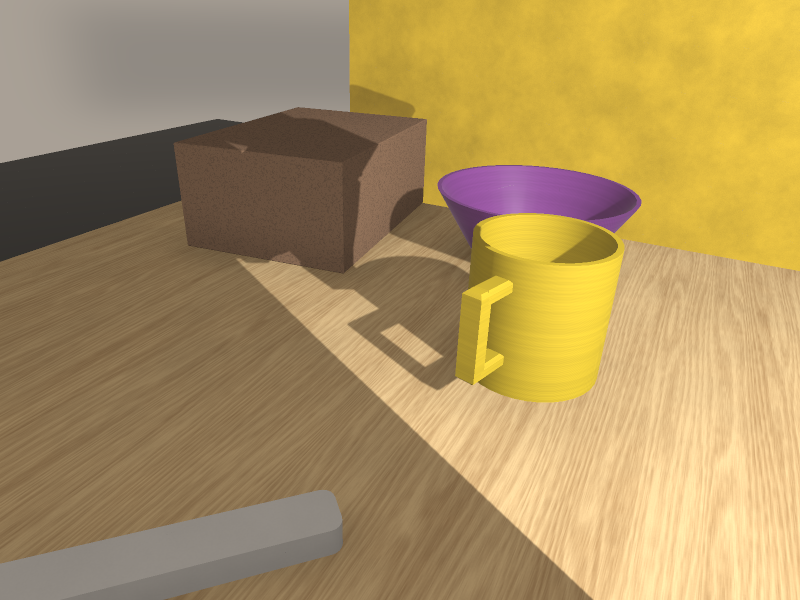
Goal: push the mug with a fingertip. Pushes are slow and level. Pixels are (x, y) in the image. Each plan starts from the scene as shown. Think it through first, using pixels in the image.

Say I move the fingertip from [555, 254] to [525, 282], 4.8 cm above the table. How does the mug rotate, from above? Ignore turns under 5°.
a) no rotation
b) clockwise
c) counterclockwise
Center of mass: [530, 316]
Looking along the push, its line passes 1.2 cm right of the center of mass.
Pushing on the right turns it counterclockwise.
Answer: c

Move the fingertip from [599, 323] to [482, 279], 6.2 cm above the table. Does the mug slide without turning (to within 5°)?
Center of mass: [530, 316]
Looking along the push, its line passes 2.8 cm left of the center of mass.
Pushing on the left turns it clockwise.
Answer: No
